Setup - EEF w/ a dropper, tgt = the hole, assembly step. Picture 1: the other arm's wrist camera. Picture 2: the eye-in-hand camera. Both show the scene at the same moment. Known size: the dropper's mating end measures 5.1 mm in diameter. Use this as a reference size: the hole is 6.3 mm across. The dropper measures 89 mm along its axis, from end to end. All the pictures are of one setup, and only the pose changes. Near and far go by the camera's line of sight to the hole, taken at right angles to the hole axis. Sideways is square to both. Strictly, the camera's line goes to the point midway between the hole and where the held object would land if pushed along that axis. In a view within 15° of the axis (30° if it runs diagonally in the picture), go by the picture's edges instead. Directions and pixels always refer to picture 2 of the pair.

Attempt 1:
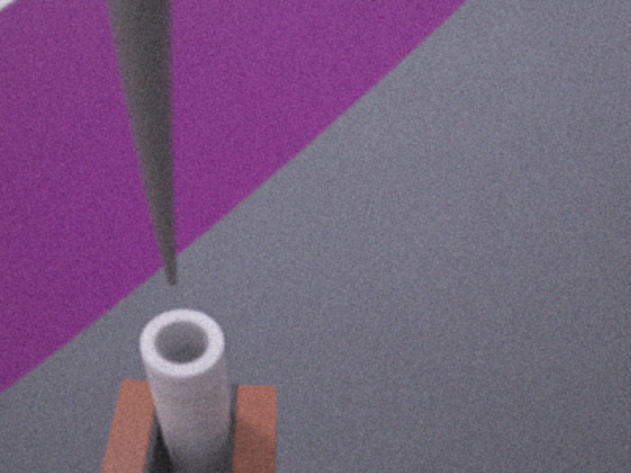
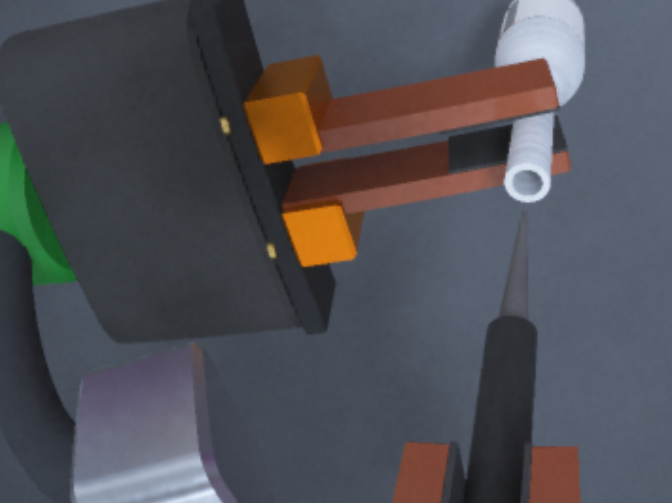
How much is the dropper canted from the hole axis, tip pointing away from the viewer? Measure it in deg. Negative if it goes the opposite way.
0

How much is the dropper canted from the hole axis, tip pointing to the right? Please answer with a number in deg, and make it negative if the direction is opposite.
0

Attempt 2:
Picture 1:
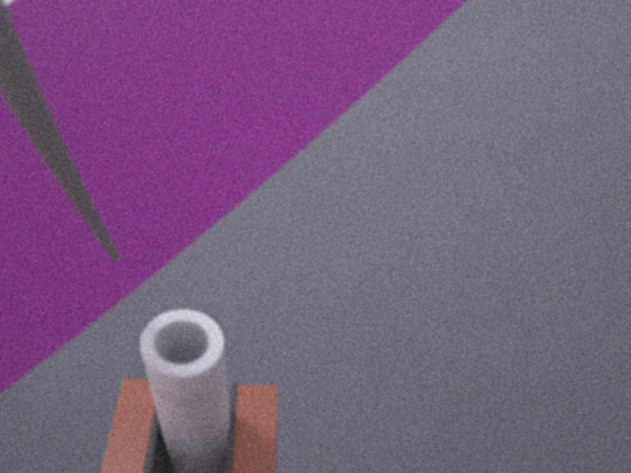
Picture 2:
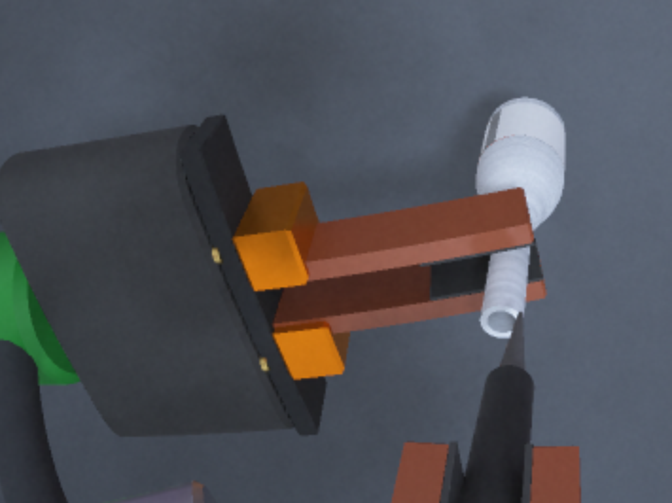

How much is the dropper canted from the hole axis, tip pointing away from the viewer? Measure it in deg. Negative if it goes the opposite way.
19

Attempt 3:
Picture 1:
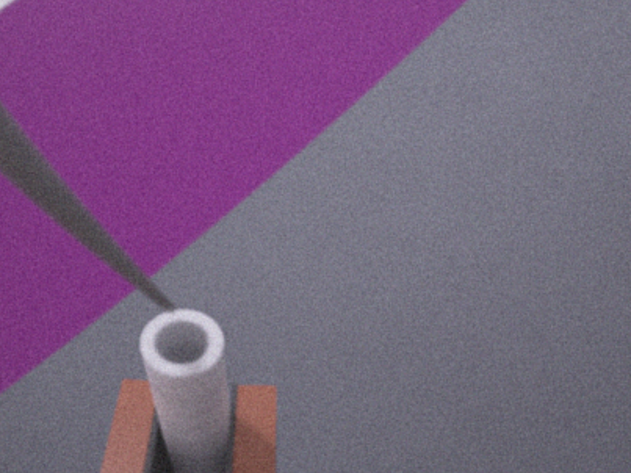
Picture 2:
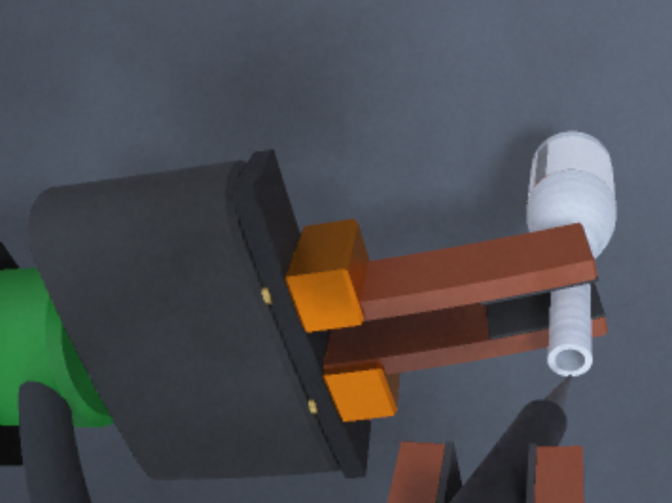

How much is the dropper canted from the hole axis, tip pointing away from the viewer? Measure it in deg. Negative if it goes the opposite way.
29

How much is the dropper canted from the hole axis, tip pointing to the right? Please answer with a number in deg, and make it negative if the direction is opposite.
7

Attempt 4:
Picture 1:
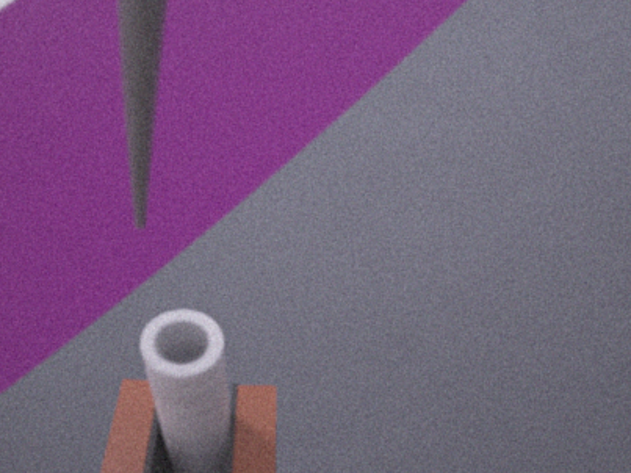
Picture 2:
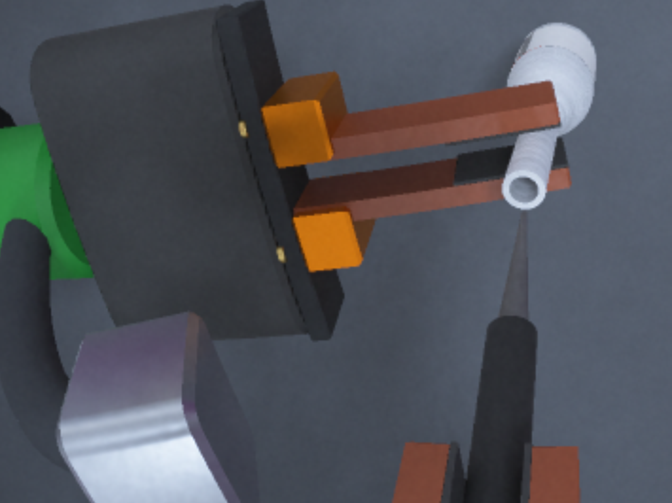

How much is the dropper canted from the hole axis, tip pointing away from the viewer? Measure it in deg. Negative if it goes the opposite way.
-4

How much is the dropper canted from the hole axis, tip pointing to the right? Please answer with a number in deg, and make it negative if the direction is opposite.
-4

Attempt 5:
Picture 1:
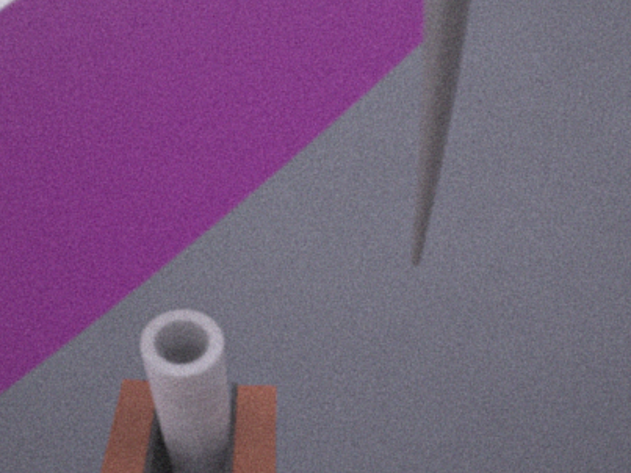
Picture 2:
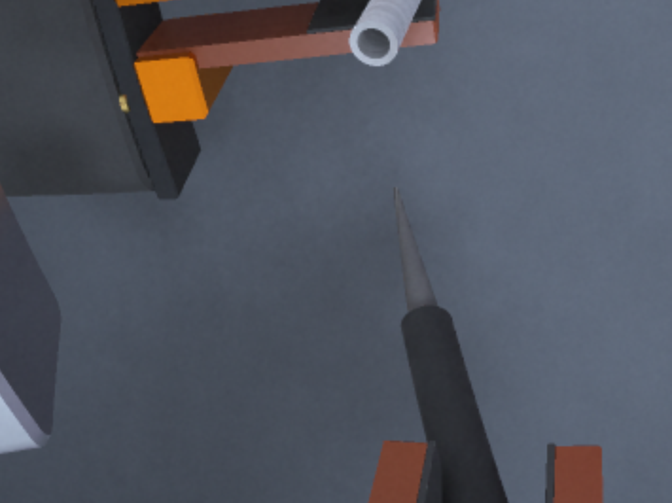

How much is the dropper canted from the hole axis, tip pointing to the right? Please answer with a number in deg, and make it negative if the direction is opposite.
-17

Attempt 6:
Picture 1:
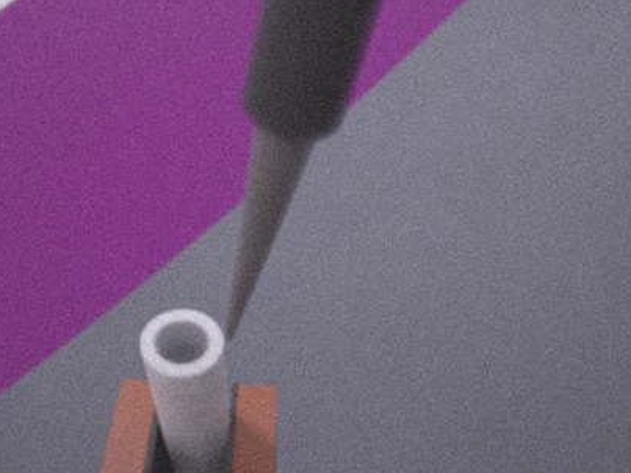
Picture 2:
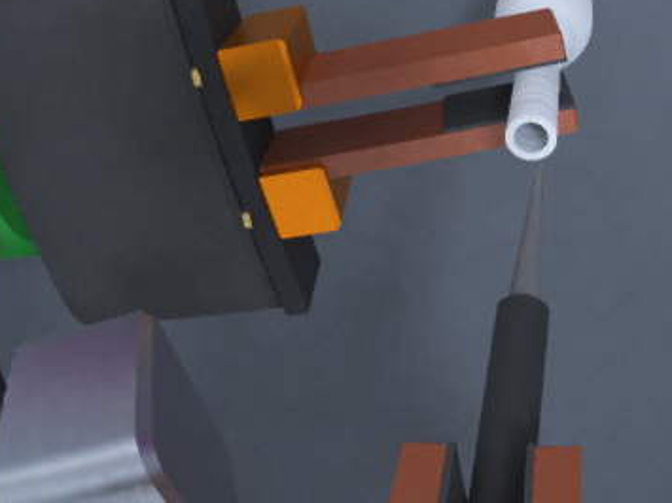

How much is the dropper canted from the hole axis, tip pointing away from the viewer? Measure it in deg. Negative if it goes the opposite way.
-11

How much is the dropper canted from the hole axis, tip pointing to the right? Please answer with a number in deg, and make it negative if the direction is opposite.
1
